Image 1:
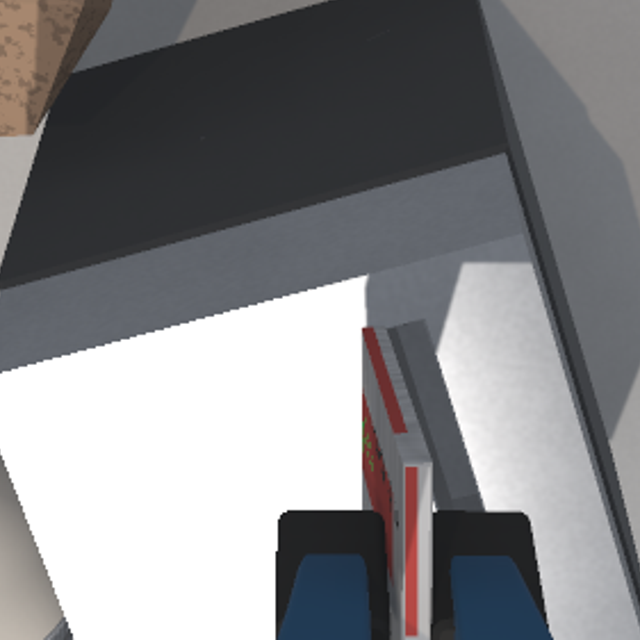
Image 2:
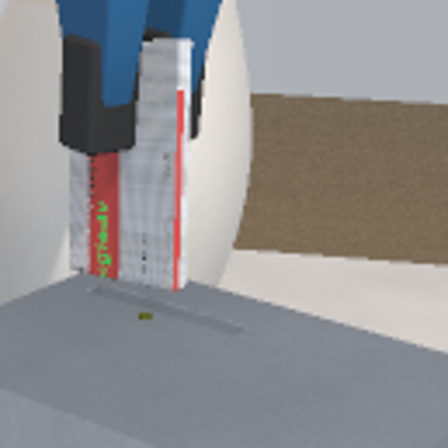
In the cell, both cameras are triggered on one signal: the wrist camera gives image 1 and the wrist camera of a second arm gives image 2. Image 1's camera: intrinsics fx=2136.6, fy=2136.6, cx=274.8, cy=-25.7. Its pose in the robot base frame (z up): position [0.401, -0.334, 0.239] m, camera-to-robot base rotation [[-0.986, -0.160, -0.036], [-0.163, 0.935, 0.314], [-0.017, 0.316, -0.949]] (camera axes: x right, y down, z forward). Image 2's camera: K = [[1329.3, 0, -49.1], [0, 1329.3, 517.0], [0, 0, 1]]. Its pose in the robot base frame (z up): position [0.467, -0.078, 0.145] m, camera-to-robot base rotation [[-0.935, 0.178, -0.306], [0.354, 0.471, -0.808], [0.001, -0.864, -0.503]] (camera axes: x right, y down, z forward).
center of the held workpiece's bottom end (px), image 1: (372, 461)
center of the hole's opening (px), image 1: (442, 452)
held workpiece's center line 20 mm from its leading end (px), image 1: (398, 557)
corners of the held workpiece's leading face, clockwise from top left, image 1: (360, 326), (385, 325), (385, 594), (360, 595)
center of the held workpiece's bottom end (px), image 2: (124, 279)
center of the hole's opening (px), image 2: (165, 308)
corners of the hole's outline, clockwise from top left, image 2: (87, 290), (102, 283), (248, 327), (234, 335)
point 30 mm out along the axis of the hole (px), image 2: (183, 97)
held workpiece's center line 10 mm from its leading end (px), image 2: (125, 208)
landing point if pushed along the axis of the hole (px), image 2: (122, 311)
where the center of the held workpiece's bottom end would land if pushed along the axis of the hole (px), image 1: (371, 431)
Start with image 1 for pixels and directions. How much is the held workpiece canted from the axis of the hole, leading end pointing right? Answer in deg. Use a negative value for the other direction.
-5
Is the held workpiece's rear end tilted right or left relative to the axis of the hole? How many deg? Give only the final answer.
right, 5 deg
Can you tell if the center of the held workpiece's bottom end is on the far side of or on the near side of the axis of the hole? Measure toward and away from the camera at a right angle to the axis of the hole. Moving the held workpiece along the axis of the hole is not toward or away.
near side
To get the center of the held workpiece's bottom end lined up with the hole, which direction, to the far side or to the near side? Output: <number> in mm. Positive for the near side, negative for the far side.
-2.5
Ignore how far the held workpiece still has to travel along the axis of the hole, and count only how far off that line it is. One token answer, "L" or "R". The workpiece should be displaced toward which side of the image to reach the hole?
R
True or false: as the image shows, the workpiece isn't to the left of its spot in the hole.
False
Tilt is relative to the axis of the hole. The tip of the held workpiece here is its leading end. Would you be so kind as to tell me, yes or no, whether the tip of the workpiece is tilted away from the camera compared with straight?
Yes
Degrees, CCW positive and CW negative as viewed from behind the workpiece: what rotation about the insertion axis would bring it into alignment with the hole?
17°
